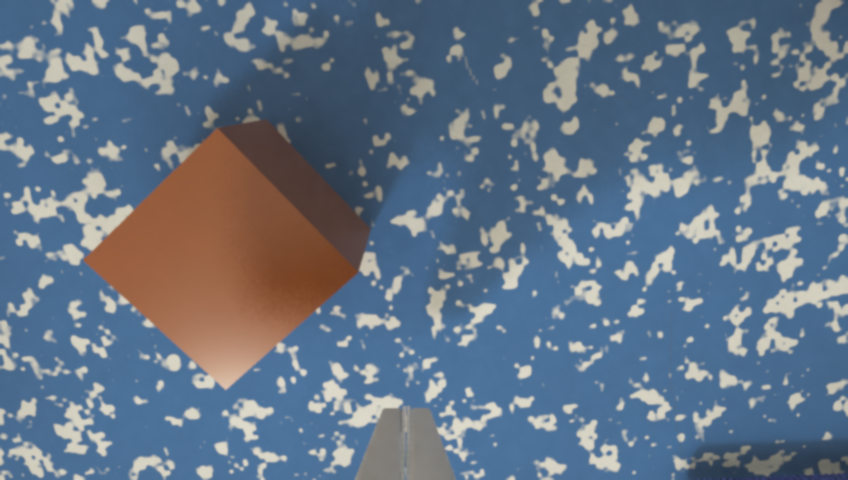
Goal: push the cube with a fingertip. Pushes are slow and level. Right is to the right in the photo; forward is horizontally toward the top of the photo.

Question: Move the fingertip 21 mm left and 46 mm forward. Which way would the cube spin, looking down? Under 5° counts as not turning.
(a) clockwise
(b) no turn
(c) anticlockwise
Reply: c
